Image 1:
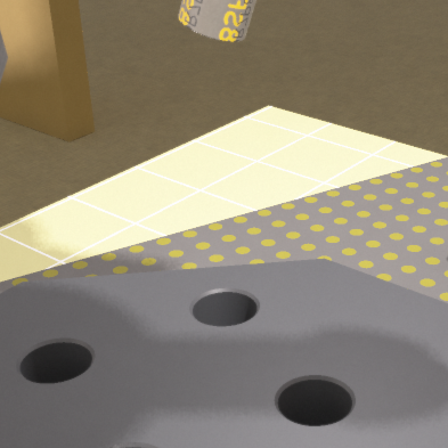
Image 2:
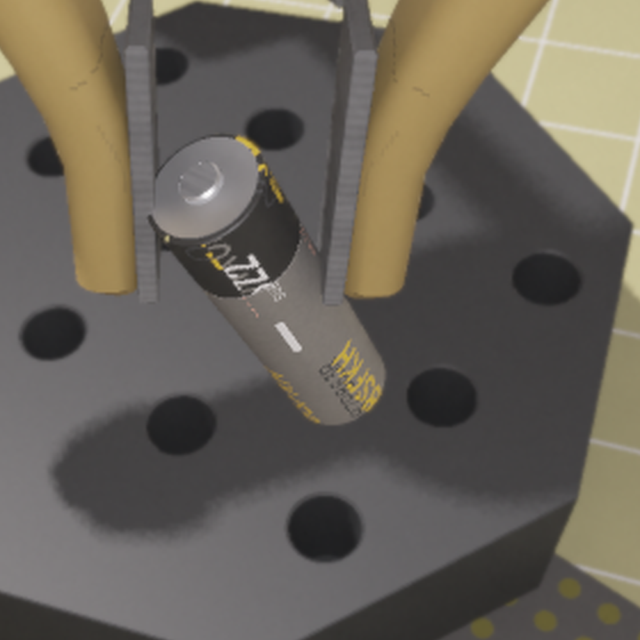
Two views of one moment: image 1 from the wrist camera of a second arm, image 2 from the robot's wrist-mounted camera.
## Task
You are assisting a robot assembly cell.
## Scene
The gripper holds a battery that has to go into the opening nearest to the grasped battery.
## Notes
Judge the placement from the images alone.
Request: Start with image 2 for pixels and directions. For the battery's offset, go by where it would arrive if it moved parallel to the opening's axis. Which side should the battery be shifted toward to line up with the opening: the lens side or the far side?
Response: the far side
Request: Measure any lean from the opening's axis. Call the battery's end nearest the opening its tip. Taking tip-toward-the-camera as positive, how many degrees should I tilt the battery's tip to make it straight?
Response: 7 degrees
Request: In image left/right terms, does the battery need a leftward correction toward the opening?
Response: Yes
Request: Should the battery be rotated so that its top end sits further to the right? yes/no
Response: yes
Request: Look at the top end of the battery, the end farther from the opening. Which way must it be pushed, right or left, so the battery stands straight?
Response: Right
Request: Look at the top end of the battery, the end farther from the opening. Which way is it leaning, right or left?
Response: Left
